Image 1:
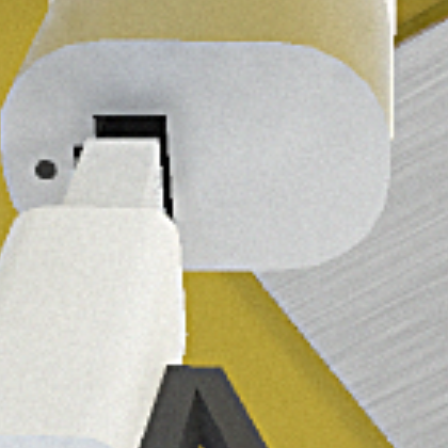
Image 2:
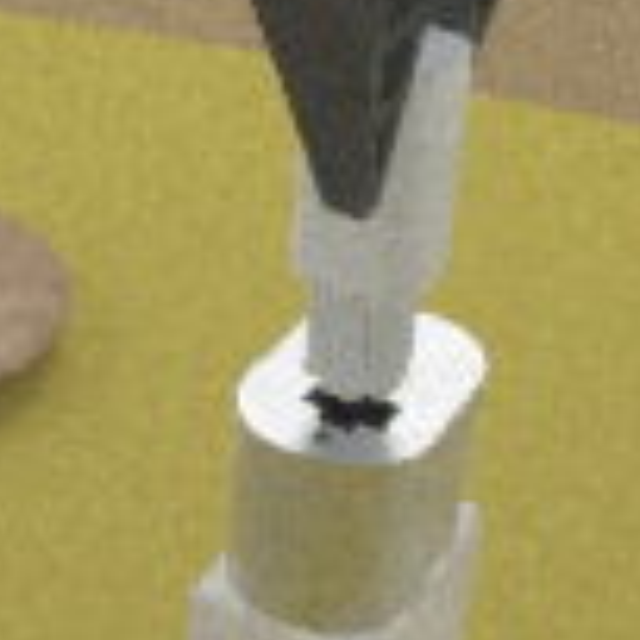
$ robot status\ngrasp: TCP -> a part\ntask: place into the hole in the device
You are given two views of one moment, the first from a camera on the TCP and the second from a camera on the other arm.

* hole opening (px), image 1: [134, 169]
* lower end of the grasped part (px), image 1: [127, 192]
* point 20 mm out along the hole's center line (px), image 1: [99, 287]
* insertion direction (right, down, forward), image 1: [0.00, -0.49, 0.87]
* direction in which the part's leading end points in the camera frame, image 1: [0.00, -0.49, 0.87]
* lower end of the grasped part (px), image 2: [355, 375]
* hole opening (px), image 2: [351, 403]
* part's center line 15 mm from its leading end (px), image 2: [367, 270]
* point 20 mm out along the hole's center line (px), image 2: [367, 264]
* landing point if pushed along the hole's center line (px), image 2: [352, 404]
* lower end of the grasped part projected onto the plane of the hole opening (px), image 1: [134, 169]
